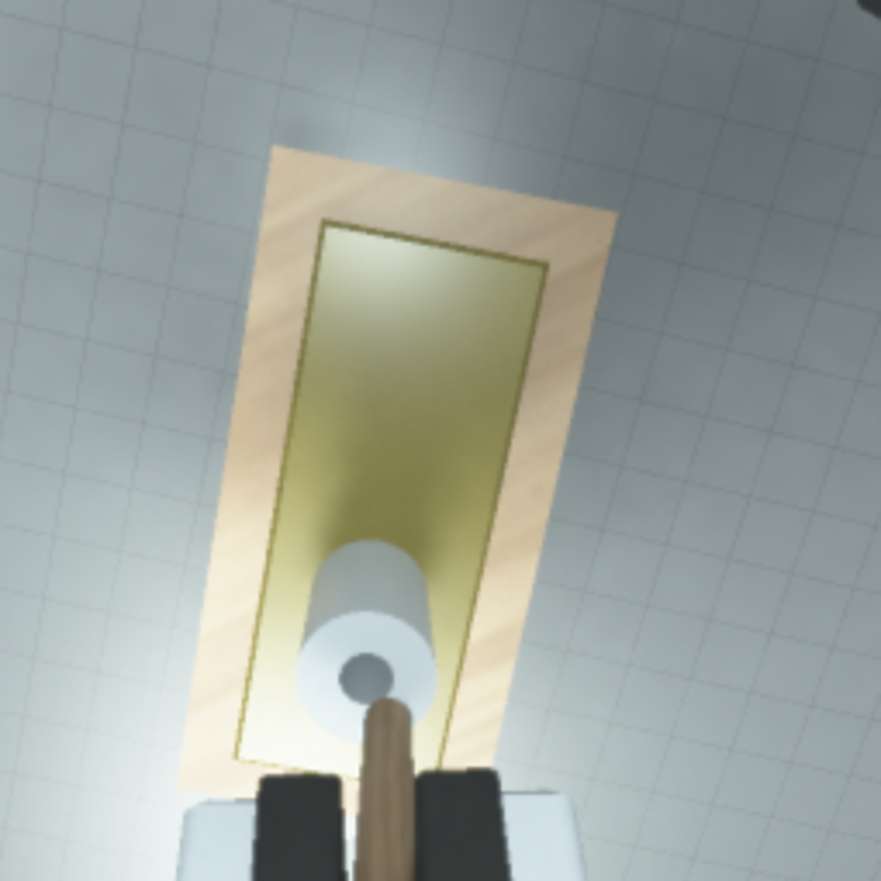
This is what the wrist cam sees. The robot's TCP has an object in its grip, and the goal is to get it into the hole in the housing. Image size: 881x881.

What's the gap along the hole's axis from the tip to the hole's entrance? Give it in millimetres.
0 mm

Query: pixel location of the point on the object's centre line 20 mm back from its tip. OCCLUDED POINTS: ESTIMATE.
(385, 810)

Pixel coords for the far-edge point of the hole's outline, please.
(366, 704)

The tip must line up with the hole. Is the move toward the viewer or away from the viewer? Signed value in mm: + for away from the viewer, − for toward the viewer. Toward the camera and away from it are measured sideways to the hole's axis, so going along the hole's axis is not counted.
-5

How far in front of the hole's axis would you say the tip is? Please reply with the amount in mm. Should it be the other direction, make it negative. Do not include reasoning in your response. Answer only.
-5

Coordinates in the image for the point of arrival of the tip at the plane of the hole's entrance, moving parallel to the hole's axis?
(388, 717)

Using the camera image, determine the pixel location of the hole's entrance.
(366, 679)

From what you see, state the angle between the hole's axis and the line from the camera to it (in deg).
22

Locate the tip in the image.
(388, 718)

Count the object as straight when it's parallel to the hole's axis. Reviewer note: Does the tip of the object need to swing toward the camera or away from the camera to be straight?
The tip needs to swing 2° away from the camera.

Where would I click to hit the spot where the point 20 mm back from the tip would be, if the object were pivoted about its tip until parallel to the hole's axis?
(389, 804)

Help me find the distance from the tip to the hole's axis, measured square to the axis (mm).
5
